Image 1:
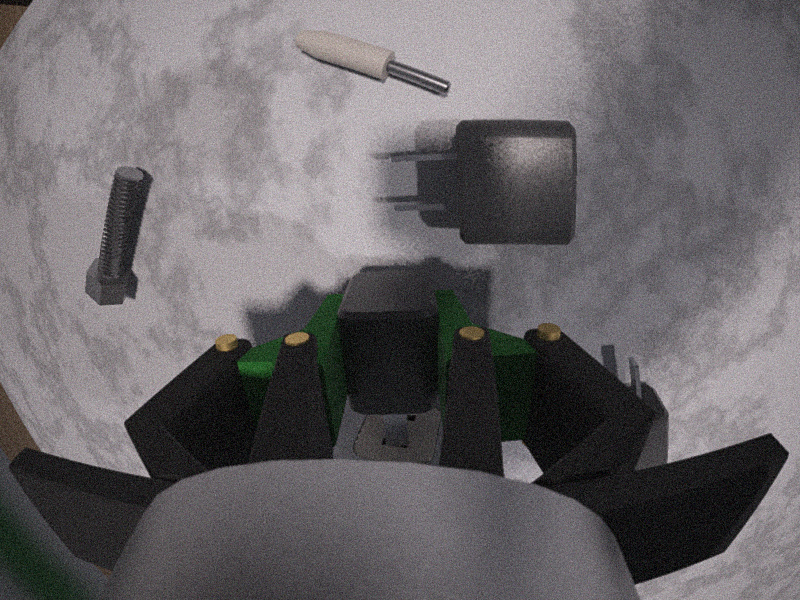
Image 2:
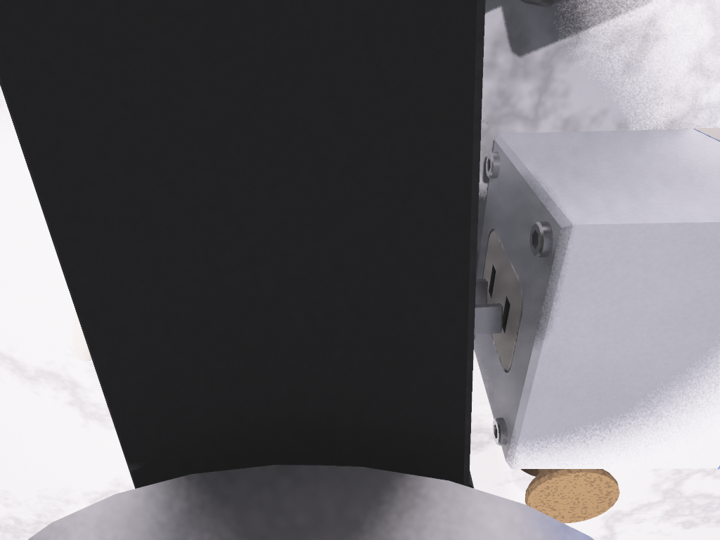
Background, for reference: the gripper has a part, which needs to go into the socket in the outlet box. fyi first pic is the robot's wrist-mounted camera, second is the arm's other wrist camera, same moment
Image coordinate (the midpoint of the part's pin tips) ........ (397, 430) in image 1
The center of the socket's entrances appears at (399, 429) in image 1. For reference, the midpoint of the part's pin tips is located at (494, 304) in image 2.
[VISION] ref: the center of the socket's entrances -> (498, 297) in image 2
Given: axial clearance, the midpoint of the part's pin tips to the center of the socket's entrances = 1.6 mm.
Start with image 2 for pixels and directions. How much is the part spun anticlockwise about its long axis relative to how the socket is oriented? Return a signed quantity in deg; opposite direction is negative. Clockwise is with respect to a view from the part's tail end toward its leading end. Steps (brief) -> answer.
Across its leading end, its midline runs from (493, 317) to (494, 291)
Matched to the socket, that would run from (492, 315) to (495, 293)
So it's rolled about 11° anticlockwise
Answer: +11
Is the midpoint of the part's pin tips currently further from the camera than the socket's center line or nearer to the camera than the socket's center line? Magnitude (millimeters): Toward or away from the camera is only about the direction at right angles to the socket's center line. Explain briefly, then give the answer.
Image 2: leading end at (494, 304), socket at (498, 297)
Image 1: leading end at (397, 430), socket at (399, 429)
Let g be the gap along the axis, d the offset away from image 2's camera, and s the offset downward in image 2
s ≈ 1.5 mm
In image 2 it looks 1.0 mm out along the axis: 0.97 g + 0.26 d = 1.0
In image 1 it looks -0.5 mm across the axis (right is positive): -0.43 d - 0.9 s = -0.5
Solving: g = 1.6 mm, d = -2.0 mm
Answer: 2.0 mm nearer
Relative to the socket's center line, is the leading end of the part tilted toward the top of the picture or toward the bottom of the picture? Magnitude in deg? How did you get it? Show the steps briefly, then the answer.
Leading end at (494, 304)
10 mm back along its center line: (448, 306)
If it were straight, that would be at (448, 305)
The difference has a component of 1.8 px toward the bottom of the picture
At about 4.52 px/mm, that's 1.8 / 4.52 = 0.4 mm
Its tail end leans asin(0.4 / 10) = 2° that way, so its leading end points toward the top of the picture
Answer: 2° up
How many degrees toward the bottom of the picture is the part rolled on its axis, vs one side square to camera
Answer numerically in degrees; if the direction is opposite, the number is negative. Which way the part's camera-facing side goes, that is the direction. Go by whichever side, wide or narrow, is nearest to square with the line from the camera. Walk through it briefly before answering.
Across its leading end, its midline runs from (493, 317) to (494, 291)
Square to the camera, that would run from (495, 318) to (493, 290)
So it's rolled about 27° toward the bottom of the picture
Answer: +27
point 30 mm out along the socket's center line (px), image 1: (398, 343)
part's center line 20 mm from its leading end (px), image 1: (394, 375)
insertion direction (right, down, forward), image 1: [0.00, 0.93, 0.37]
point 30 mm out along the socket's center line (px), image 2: (365, 299)
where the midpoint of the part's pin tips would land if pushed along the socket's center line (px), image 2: (501, 304)
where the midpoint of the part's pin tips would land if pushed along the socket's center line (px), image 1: (397, 434)
